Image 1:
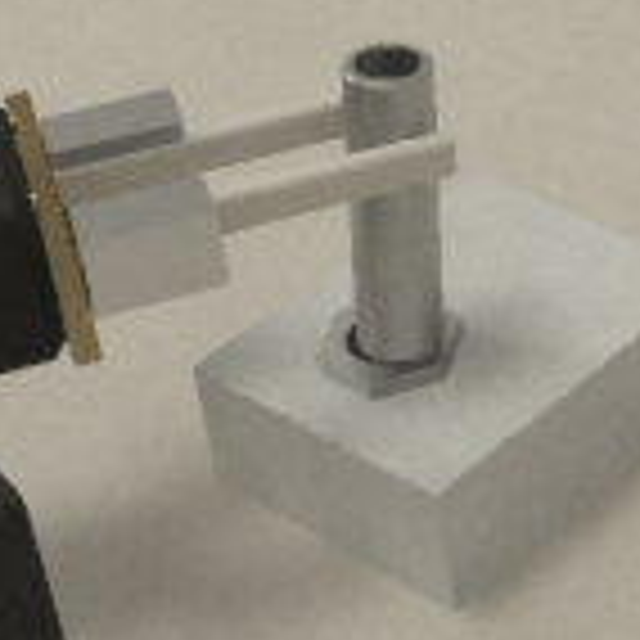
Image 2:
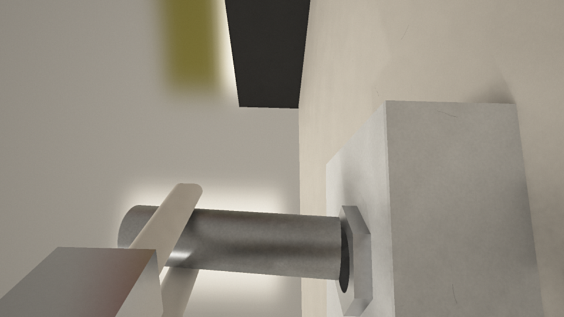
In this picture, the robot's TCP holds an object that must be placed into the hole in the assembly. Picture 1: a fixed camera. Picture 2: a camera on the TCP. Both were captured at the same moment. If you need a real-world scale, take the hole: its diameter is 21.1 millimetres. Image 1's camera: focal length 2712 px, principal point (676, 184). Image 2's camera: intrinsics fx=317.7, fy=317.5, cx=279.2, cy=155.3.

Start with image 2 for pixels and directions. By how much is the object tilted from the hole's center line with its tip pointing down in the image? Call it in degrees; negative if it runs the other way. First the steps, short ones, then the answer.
Tip at (338, 247)
50 mm back along its center line: (195, 237)
If it were straight, that would be at (190, 244)
The difference has a component of 6.9 px up in the image
At about 2.99 px/mm, that's 6.9 / 2.99 = 2.3 mm
Its tail end leans asin(2.3 / 50) = 3° that way, so its tip points down in the image
So: +3
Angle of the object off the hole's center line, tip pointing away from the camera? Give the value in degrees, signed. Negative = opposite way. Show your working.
Tip at (338, 247)
50 mm back along its center line: (195, 237)
If it were straight, that would be at (190, 244)
The difference has a component of 3.5 px away from the camera
At about 0.71 px/mm, that's 3.5 / 0.71 = 4.9 mm
Its tail end leans asin(4.9 / 50) = 6° that way, so its tip points towards the camera
So: -6
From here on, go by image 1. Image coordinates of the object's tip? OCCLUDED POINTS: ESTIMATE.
(400, 335)
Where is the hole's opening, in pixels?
(388, 336)
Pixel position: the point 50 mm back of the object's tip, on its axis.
(392, 153)
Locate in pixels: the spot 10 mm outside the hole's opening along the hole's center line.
(382, 302)
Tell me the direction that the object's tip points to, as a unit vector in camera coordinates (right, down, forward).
[-0.01, 0.85, 0.52]
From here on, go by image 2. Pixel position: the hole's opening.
(342, 259)
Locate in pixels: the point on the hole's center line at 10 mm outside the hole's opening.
(312, 258)
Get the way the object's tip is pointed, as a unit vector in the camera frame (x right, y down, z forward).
[0.99, 0.04, -0.10]
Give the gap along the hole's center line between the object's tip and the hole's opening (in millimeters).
1.3 mm
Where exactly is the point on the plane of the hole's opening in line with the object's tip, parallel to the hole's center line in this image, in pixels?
(341, 247)
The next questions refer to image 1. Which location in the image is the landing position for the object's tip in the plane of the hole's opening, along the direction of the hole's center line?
(401, 340)
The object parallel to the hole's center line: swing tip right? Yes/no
yes
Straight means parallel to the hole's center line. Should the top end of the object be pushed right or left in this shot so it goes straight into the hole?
Left.
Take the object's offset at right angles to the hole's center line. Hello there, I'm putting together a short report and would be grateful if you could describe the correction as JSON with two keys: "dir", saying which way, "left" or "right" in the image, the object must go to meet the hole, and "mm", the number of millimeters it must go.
{"dir": "left", "mm": 2.7}
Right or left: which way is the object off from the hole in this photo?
It's off to the right.
